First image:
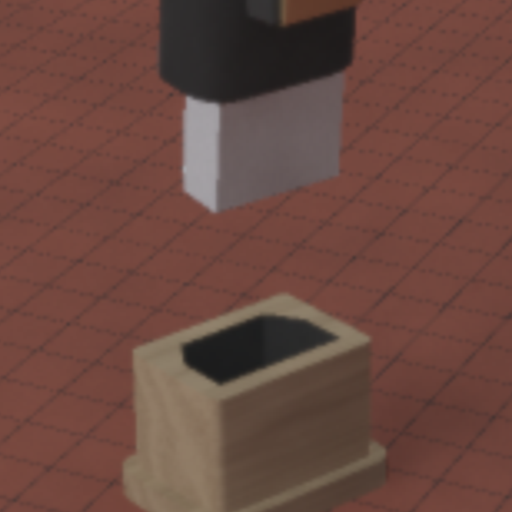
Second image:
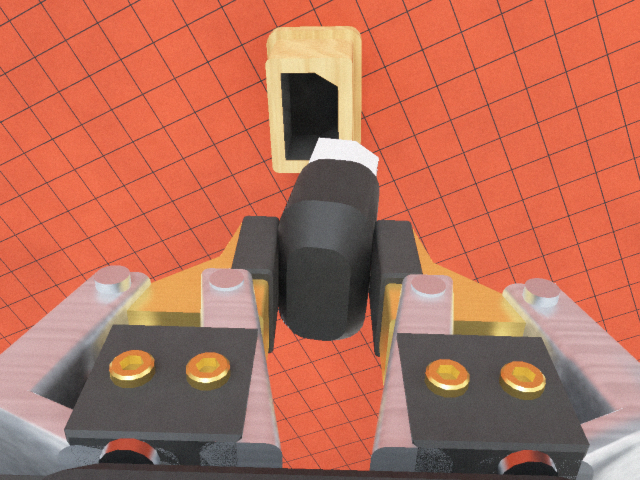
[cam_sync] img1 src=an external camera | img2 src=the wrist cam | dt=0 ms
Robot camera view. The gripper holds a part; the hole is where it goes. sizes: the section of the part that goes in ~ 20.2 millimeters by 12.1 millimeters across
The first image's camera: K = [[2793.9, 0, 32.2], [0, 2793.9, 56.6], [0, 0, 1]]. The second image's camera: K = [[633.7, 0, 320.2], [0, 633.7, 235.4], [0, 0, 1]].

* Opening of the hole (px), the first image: (251, 345)
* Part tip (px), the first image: (251, 177)
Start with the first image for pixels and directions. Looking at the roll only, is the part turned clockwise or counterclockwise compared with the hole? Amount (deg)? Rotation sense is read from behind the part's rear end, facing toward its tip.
4 degrees clockwise
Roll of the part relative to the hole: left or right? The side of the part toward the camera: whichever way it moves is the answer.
Left
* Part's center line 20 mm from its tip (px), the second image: (333, 234)
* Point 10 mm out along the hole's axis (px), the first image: (249, 278)
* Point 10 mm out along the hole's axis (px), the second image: (307, 134)
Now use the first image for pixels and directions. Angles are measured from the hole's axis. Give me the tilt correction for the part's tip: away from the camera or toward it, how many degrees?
Toward the camera, 4°
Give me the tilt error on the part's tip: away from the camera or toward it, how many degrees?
Away from the camera, 4°
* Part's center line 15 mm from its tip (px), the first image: (255, 78)
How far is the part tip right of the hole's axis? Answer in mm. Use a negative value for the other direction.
0.6
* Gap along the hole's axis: 19.6 mm
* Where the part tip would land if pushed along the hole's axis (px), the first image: (255, 307)
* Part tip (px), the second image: (346, 185)
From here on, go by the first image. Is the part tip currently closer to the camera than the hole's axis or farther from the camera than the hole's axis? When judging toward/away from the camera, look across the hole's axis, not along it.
Farther
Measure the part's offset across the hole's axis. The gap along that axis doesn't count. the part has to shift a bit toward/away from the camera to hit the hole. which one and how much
toward, 11.3 mm
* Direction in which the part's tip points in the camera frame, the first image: [0.00, 0.90, 0.43]
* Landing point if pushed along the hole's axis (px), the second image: (348, 148)
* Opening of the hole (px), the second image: (310, 118)
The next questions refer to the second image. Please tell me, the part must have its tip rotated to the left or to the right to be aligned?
To the left.
